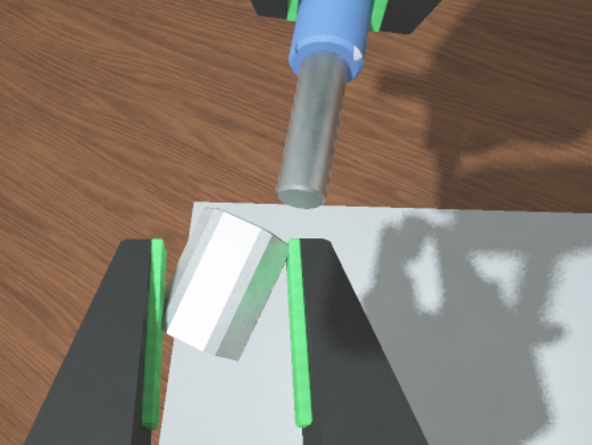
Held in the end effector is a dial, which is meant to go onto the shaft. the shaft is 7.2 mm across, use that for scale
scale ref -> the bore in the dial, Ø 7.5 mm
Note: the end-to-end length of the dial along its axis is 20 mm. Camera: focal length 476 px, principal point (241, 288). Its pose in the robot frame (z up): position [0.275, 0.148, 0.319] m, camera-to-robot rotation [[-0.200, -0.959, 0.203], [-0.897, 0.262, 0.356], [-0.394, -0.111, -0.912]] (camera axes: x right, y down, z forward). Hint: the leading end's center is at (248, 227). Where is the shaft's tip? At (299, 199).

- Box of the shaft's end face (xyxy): [277, 189, 322, 208]
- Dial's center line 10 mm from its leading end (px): (221, 283)
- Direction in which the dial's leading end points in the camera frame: [0.43, -0.90, 0.00]
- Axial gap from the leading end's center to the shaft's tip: 2 mm
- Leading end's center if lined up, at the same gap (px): (297, 215)
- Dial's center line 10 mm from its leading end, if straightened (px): (235, 287)
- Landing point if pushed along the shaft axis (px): (251, 213)

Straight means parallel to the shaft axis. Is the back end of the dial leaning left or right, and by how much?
Left, 14.1°

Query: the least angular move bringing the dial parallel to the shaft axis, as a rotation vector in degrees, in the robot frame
[5, 4, 17]

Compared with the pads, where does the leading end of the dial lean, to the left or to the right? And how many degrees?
Right, 25.6 degrees

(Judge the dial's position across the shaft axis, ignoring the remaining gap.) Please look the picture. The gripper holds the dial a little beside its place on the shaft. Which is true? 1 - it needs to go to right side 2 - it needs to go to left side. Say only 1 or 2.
1

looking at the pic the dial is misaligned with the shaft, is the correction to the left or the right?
to the right

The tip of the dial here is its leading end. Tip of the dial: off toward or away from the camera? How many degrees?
Toward, 11.9°

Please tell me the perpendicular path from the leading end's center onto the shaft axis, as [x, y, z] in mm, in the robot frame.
[-2.6, -9.3, 5.5]

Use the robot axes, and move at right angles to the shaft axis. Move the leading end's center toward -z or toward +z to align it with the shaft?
+z

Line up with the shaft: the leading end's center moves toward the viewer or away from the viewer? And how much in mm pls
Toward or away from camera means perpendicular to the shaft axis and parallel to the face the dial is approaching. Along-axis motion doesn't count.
Toward, 9 mm

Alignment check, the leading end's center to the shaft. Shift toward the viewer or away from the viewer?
Toward
